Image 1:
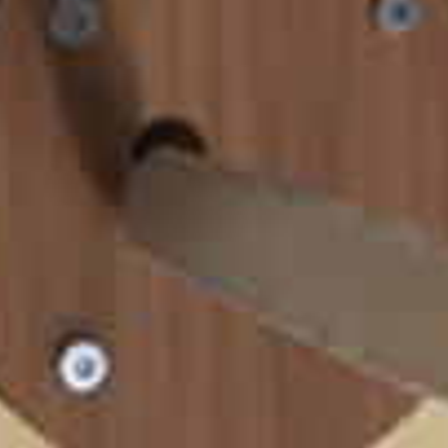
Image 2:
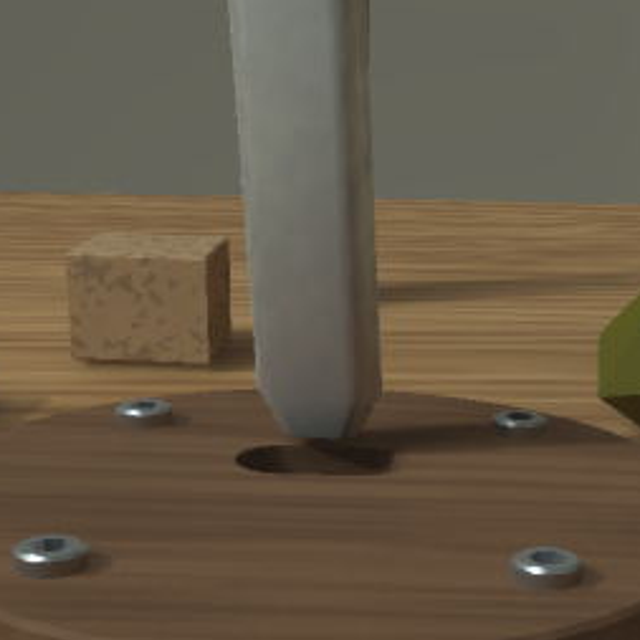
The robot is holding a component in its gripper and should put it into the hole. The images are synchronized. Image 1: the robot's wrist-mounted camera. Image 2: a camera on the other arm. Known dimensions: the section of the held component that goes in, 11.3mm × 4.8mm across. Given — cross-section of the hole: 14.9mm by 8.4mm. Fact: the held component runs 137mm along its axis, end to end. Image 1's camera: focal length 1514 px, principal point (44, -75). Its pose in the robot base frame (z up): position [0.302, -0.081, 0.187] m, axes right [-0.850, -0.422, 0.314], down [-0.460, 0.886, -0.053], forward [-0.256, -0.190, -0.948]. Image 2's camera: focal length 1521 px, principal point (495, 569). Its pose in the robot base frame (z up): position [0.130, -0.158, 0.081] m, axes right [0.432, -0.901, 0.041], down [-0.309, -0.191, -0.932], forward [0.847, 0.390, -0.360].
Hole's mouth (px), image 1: (170, 188)
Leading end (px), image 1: (137, 194)
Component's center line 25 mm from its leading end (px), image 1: (257, 242)
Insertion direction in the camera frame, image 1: [-0.31, 0.05, 0.95]
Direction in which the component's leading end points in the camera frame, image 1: [-0.35, 0.00, 0.94]
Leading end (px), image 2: (321, 432)
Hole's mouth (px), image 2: (321, 460)
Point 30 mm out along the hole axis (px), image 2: (321, 97)
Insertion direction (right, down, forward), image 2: [-0.04, 0.93, 0.36]
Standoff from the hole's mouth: 1 mm
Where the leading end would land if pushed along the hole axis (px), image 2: (321, 446)
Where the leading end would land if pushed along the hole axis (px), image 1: (133, 193)
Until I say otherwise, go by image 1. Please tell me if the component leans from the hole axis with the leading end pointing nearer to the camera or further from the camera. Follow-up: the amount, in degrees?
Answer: 3° nearer
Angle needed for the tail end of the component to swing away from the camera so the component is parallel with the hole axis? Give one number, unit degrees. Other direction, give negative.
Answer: -3
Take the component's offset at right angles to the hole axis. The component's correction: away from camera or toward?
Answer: Away from the camera.
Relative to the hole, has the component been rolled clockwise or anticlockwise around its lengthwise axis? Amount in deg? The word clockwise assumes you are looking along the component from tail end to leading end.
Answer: 18° clockwise
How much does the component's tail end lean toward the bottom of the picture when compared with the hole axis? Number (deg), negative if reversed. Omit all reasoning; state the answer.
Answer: 2
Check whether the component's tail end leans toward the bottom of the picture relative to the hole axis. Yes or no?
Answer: Yes
